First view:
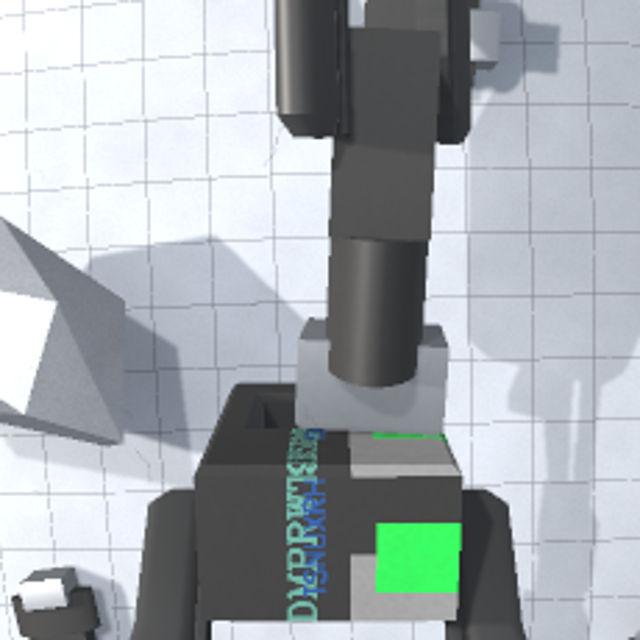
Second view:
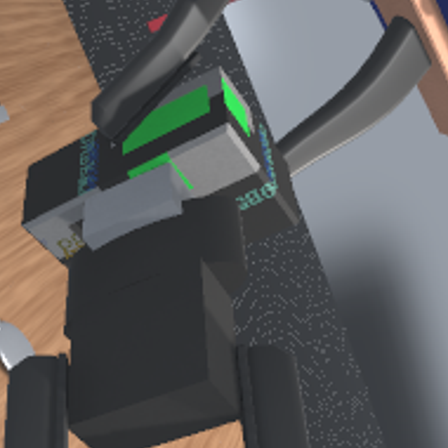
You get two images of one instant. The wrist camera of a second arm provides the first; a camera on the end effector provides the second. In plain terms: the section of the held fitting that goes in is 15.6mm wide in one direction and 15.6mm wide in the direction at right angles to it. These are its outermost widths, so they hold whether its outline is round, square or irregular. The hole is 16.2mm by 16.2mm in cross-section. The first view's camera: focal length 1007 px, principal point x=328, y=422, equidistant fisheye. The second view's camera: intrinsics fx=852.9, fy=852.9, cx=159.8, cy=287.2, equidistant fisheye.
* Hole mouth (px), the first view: x=328, y=409
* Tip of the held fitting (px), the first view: x=369, y=414
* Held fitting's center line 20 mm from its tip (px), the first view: x=379, y=236
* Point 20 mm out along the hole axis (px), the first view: x=328, y=237
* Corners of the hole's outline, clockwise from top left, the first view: x=263, y=394, x=392, y=394, x=402, y=426, x=254, y=426
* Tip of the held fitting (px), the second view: x=151, y=210
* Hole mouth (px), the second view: x=141, y=236
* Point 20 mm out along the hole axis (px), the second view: x=144, y=330
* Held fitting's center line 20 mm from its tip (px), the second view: x=152, y=302
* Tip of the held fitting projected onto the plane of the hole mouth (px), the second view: x=151, y=208
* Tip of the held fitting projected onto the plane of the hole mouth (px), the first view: x=369, y=419

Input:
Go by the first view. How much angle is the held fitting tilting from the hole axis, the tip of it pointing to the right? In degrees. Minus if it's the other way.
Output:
-3

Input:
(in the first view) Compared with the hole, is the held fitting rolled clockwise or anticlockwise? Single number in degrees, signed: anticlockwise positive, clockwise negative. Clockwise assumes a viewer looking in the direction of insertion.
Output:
-3

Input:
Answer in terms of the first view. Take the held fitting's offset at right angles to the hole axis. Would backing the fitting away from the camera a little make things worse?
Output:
No

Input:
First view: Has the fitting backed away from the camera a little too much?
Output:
No

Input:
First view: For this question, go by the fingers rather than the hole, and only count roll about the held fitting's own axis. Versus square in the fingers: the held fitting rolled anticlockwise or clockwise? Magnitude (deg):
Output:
Anticlockwise, 28°
